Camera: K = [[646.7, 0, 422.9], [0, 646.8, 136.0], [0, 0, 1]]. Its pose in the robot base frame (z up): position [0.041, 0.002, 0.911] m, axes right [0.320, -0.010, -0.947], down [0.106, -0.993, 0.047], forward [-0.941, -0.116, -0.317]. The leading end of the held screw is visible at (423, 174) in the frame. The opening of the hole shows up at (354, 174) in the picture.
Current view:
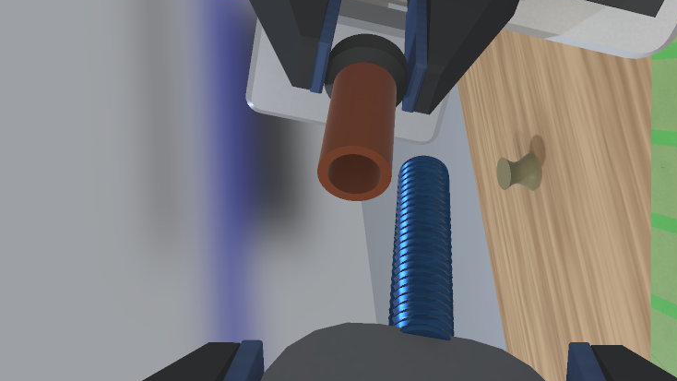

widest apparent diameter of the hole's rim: 54 px
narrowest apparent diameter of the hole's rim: 39 px
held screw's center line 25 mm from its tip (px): (420, 363)
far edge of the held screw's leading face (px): (421, 192)
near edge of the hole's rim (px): (354, 154)
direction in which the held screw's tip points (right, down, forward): [0.01, -0.60, 0.80]
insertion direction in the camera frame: [0.00, -0.63, 0.78]

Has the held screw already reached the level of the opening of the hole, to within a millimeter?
yes
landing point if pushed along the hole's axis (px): (423, 172)
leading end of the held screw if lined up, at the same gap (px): (354, 176)

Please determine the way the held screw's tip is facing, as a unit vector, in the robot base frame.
[-0.81, 0.50, -0.29]

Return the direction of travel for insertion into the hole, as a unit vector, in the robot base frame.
[-0.80, 0.53, -0.28]

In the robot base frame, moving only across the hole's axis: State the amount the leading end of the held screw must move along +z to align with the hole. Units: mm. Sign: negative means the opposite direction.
7.6

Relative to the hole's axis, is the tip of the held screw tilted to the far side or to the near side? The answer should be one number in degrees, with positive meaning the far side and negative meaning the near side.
1.9

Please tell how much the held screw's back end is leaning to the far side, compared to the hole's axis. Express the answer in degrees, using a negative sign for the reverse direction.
-1.9

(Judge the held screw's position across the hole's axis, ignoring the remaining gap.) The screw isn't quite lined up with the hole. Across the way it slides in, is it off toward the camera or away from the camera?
toward

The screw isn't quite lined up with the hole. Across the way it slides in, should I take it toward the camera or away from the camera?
away
